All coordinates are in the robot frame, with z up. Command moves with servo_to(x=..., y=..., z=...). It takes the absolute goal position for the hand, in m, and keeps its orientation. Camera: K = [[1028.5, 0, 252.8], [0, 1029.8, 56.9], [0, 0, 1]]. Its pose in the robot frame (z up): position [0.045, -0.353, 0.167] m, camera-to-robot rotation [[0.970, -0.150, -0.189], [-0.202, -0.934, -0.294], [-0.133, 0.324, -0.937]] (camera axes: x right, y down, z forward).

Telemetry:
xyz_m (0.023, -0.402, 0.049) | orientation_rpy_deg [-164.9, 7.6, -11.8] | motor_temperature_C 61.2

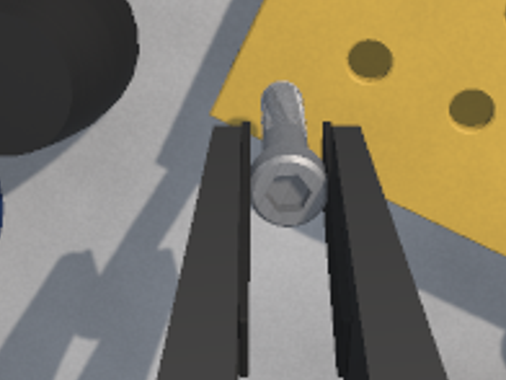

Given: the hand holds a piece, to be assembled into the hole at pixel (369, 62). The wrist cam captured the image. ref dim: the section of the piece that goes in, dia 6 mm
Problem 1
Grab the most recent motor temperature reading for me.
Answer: 61.2 C
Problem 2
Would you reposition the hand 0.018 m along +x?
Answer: servo_to(x=0.041, y=-0.402, z=0.049)
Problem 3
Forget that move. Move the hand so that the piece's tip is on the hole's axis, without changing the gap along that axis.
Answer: servo_to(x=0.035, y=-0.402, z=0.049)
